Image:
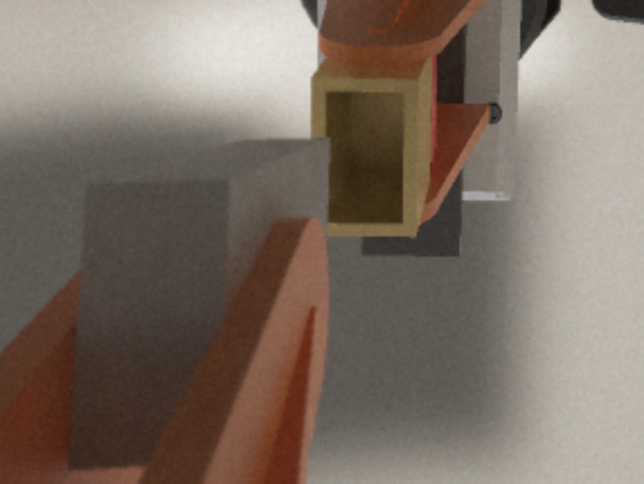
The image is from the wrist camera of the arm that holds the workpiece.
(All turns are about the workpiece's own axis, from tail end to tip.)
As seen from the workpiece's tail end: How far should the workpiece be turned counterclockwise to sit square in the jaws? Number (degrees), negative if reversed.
-0.2
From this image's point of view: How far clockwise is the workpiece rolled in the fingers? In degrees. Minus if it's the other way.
-0.2
